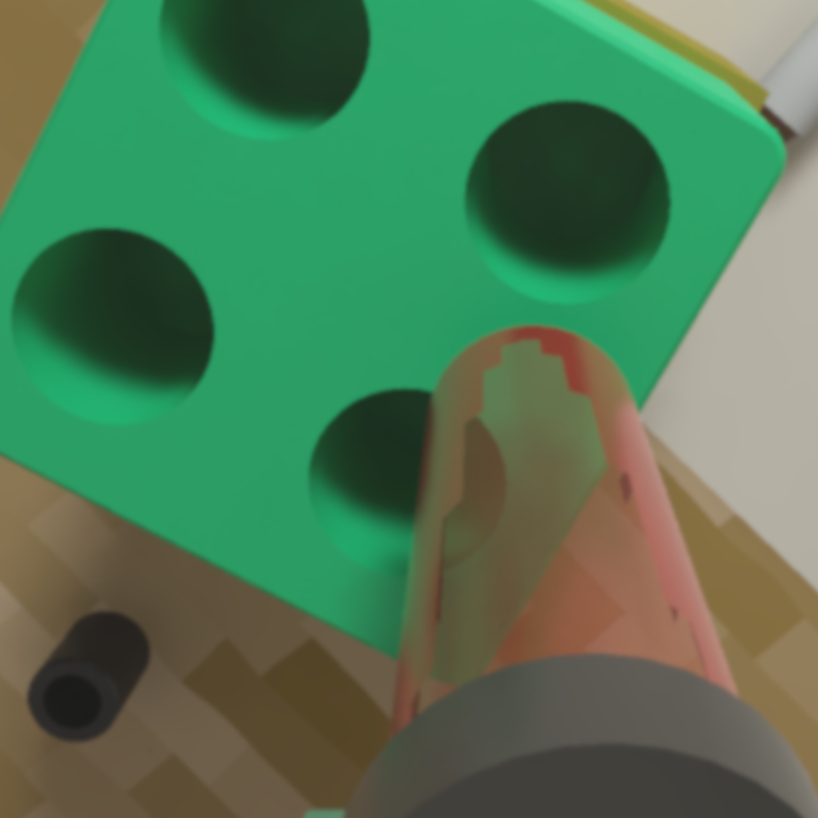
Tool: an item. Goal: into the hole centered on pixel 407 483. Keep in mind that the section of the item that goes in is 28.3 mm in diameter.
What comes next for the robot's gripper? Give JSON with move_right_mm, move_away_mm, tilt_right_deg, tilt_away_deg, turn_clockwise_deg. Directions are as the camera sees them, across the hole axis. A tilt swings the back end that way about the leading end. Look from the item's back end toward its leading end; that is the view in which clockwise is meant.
{"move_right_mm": -14.9, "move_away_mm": 16.9, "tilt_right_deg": -4, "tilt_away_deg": 2, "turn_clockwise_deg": 0}
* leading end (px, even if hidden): (531, 425)
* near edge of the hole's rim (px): (429, 391)
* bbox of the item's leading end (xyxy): [437, 334, 624, 514]
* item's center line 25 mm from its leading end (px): (538, 490)
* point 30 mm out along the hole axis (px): (378, 569)
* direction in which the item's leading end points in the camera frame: [-0.07, -0.18, 0.98]
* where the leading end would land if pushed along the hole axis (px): (534, 398)
